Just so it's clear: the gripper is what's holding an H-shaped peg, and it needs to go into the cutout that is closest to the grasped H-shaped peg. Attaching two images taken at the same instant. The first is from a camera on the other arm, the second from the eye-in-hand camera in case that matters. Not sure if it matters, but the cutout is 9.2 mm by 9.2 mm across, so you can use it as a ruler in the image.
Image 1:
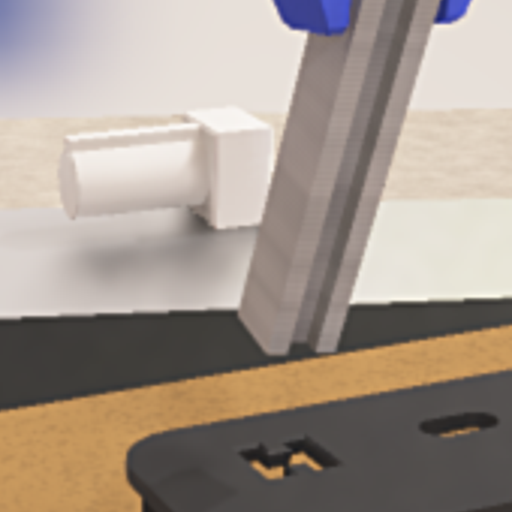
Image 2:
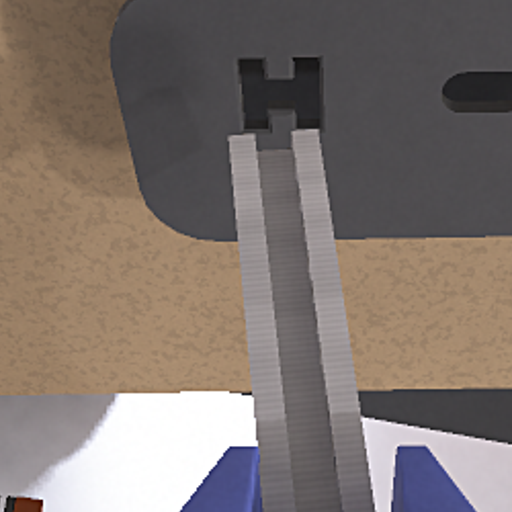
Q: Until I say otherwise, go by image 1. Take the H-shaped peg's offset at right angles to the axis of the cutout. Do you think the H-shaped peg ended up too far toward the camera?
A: No

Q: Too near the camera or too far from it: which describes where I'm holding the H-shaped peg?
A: Too far from it.

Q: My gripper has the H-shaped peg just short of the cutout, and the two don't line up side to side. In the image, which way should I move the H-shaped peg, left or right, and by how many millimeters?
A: Right, 0.9 mm

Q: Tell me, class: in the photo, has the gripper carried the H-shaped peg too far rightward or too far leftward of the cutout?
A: It has carried it too far leftward.

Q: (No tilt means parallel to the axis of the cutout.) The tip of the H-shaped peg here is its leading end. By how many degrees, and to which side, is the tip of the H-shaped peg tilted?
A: 11.8° to the left

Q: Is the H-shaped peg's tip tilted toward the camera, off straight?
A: No.
